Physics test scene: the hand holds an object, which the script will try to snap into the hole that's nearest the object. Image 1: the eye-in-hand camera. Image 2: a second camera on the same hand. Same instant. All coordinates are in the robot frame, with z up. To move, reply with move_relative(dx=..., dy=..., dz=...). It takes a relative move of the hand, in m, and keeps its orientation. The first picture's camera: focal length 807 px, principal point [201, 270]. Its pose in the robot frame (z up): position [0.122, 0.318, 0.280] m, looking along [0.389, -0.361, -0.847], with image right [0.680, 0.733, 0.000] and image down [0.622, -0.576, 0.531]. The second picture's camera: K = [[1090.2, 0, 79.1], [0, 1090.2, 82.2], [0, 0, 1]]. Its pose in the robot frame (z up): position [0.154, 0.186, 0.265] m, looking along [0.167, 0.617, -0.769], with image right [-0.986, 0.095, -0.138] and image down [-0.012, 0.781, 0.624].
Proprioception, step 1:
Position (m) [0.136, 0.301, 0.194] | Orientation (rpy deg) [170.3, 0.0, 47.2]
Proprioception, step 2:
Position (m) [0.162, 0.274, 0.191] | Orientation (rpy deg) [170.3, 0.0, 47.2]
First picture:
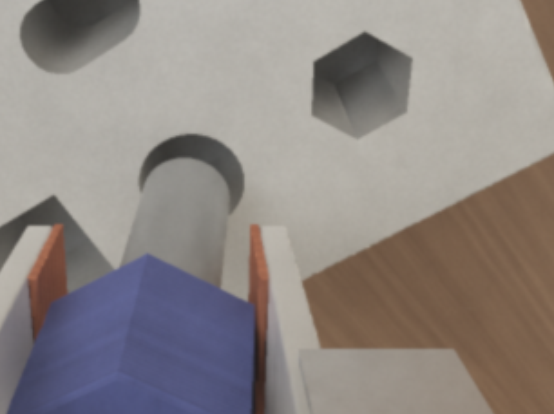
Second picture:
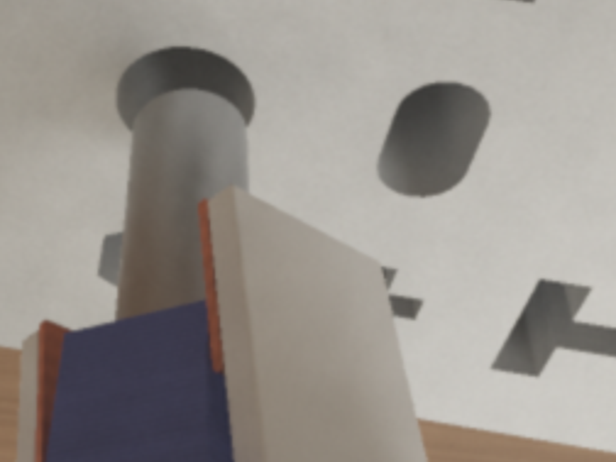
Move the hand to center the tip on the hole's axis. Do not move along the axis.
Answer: move_relative(dx=0.001, dy=0.000, dz=0.000)
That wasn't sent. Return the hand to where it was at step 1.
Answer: move_relative(dx=-0.026, dy=0.027, dz=0.003)
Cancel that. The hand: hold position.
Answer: move_relative(dx=0.000, dy=0.000, dz=0.000)
